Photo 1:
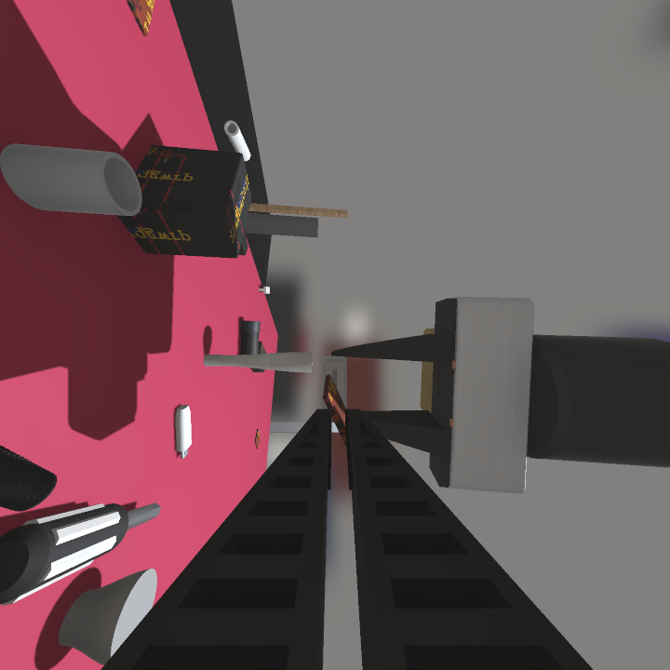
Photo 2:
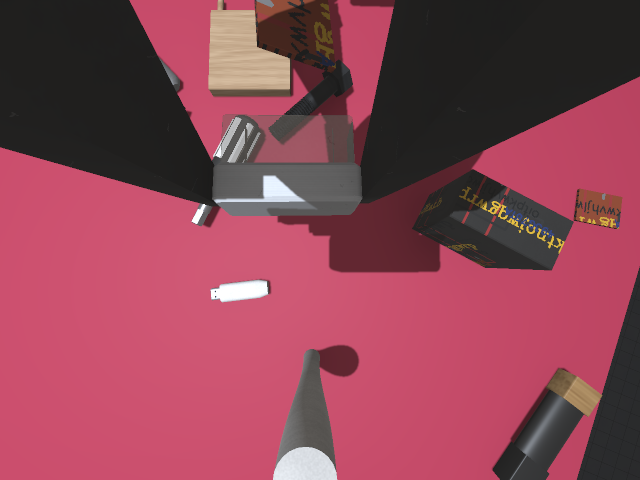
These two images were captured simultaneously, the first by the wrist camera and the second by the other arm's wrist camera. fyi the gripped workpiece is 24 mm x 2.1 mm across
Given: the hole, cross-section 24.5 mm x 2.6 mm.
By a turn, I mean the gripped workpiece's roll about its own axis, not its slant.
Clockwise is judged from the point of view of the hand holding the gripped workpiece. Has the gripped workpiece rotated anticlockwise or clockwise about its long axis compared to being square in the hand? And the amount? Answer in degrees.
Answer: 25 deg anticlockwise

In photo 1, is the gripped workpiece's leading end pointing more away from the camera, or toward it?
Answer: away

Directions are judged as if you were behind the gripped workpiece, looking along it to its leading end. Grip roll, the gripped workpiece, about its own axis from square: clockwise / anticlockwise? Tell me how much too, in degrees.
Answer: 25 deg anticlockwise

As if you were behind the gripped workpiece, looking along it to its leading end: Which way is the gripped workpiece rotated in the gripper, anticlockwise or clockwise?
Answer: anticlockwise
